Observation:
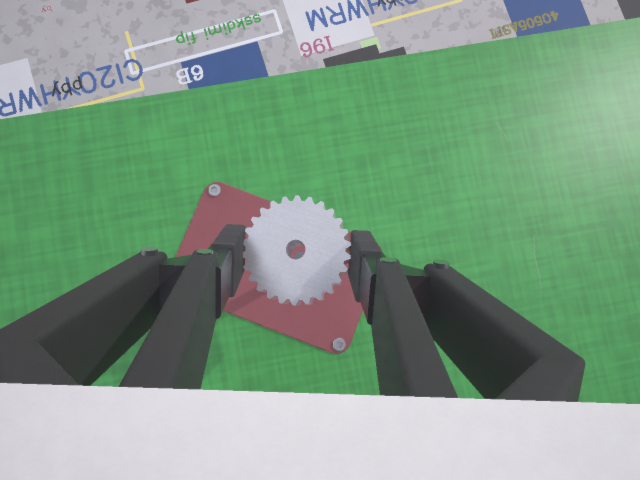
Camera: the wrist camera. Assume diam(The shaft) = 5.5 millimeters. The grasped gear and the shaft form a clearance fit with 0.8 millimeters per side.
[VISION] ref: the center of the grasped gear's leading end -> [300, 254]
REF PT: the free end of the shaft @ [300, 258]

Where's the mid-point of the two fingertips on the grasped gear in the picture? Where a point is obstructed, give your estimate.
[297, 250]
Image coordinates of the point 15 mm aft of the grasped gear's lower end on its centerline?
[296, 249]
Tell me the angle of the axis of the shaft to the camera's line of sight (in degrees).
5°
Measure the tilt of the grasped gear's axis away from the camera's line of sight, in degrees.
8°
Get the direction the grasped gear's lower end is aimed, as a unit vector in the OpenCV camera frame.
[0.06, 0.13, 0.99]
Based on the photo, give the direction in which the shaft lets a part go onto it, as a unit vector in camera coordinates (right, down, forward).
[-0.04, 0.13, 0.99]
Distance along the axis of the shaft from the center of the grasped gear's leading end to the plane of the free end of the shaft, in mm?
Unclear from nearly end-on: probably 0 to 16 mm. A side view would help.
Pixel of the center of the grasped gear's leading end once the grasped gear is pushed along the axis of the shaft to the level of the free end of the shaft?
[300, 256]
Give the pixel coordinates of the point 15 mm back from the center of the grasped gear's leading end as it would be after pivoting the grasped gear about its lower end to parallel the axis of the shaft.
[300, 250]
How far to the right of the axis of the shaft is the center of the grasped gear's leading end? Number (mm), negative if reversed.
0
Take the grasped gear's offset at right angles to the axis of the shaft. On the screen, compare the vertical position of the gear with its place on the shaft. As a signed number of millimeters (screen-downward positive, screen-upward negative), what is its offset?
-1 mm
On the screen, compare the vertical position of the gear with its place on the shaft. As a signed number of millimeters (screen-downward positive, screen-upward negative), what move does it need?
+1 mm
